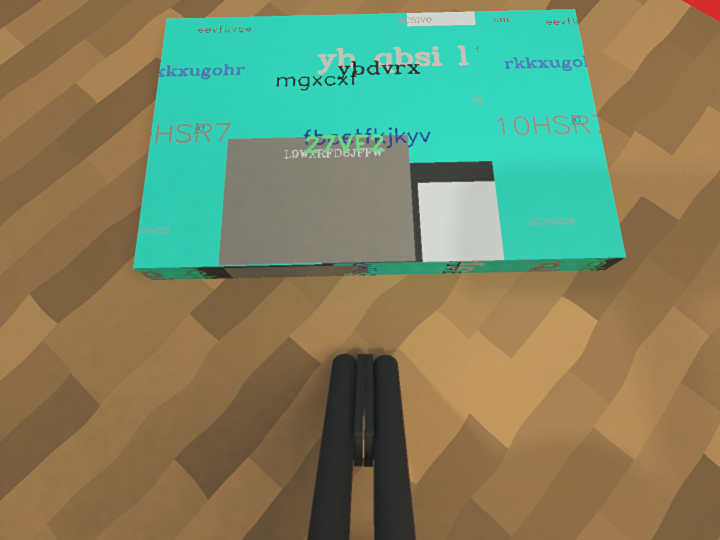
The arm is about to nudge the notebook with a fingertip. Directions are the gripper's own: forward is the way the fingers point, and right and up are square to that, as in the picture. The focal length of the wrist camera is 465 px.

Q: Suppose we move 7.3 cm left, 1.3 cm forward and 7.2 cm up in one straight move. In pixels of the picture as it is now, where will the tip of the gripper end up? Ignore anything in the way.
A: [99, 103]

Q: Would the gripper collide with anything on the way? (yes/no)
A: no
